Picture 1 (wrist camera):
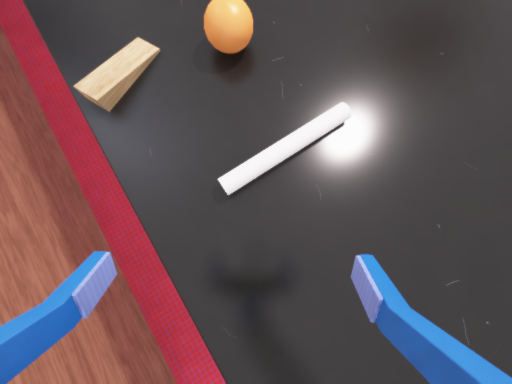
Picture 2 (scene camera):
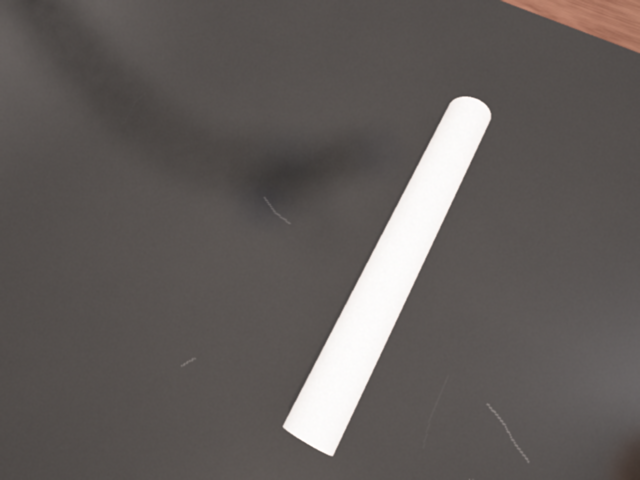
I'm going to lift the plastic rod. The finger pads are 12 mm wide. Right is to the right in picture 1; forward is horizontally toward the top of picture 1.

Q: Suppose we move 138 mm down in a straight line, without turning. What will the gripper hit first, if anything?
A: Nothing
